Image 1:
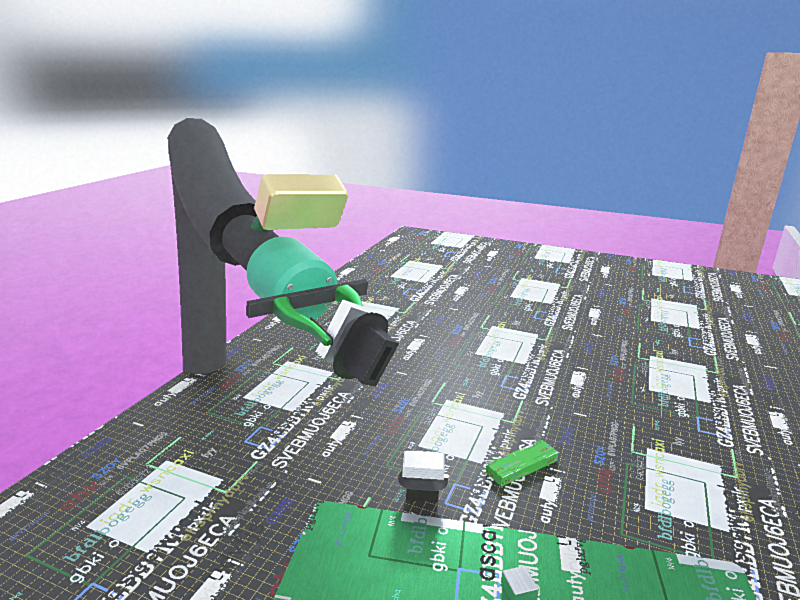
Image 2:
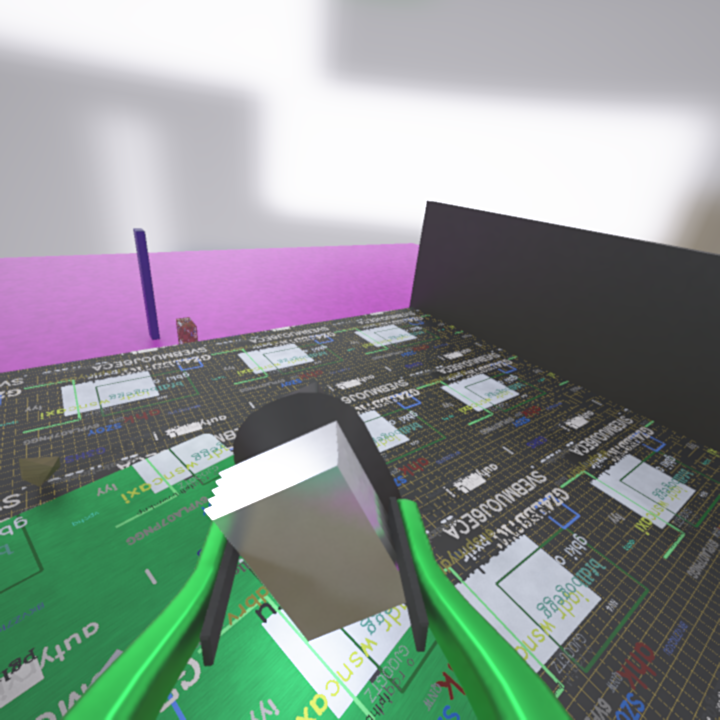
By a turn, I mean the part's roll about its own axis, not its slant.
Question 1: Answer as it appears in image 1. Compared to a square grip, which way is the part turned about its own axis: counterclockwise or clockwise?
Clockwise

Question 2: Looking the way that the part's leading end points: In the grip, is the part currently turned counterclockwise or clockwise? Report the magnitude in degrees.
27° counterclockwise

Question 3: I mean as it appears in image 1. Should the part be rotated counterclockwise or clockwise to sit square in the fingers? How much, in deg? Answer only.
27° counterclockwise

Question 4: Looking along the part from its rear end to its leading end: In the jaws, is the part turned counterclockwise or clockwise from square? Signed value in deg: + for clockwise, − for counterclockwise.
-27
